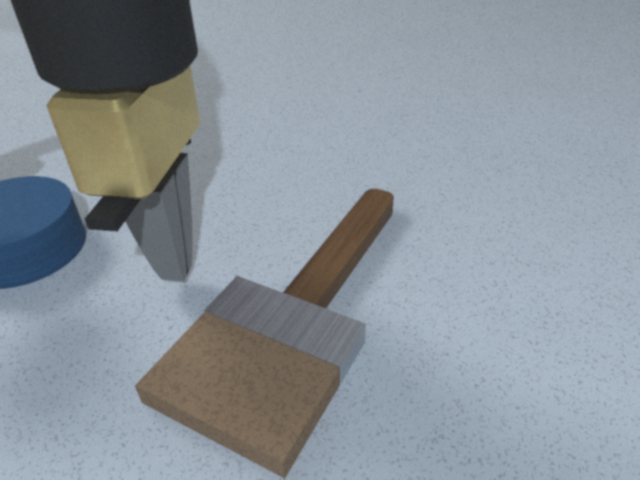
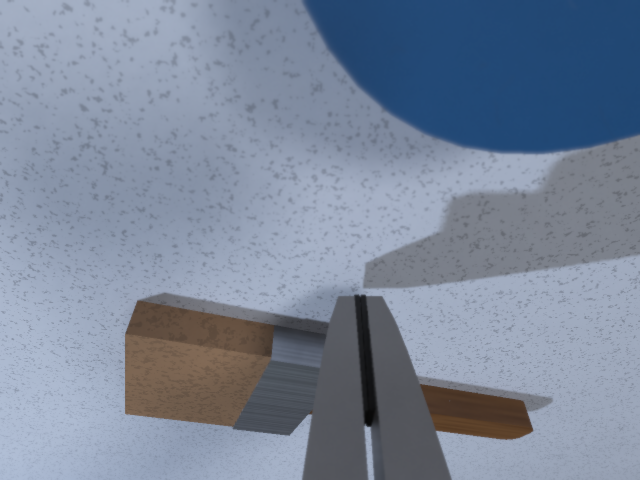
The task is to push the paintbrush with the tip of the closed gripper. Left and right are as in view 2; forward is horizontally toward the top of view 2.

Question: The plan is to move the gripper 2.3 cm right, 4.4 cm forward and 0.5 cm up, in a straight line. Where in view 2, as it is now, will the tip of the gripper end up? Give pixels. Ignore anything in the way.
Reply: [489, 202]

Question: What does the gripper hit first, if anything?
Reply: Nothing
